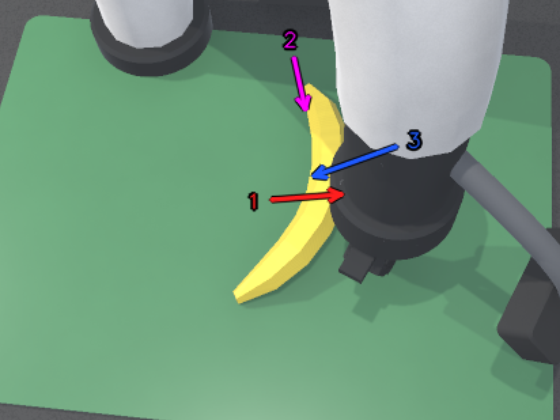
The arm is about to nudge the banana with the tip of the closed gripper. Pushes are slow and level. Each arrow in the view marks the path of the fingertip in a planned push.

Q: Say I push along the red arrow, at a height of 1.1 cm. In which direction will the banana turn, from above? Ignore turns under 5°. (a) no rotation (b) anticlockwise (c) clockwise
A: b
